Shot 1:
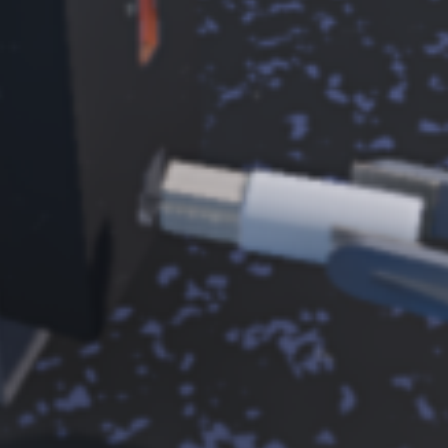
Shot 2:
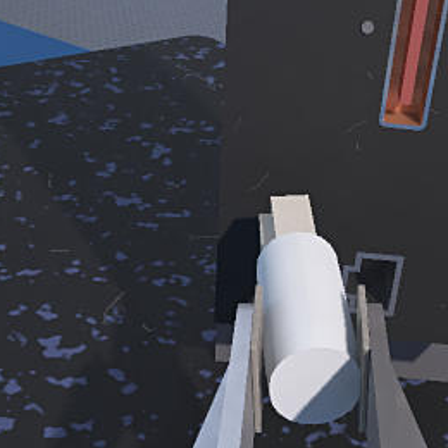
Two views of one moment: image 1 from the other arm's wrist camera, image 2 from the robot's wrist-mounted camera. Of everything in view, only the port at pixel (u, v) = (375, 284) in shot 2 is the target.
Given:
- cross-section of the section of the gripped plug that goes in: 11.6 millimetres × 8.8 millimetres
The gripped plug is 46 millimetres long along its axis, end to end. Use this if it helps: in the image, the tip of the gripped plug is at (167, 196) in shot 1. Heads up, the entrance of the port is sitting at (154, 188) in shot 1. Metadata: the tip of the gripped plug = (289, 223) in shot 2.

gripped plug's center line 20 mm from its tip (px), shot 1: (273, 214)
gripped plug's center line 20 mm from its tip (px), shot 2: (299, 284)
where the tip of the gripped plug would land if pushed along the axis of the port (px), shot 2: (292, 197)
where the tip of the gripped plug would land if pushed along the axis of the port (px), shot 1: (115, 182)
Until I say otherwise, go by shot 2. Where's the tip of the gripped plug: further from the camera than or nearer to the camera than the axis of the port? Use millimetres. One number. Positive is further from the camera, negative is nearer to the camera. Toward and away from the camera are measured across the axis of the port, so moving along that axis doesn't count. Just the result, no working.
-20
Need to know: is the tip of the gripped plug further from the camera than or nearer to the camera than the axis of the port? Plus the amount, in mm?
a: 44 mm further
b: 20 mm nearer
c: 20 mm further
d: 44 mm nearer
b
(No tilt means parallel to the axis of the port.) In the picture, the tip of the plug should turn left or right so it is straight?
right
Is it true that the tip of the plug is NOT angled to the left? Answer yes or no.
no
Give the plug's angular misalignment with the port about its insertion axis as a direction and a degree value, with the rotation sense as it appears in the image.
anticlockwise 6 deg
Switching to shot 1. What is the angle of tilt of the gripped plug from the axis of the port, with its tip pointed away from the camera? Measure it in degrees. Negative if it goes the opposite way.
-5
